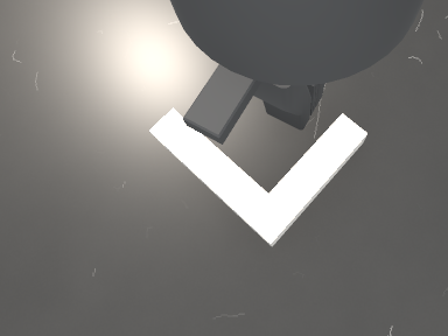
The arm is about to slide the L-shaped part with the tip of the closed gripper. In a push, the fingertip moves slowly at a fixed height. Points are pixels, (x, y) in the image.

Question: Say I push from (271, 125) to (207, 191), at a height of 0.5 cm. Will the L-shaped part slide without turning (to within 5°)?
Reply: No
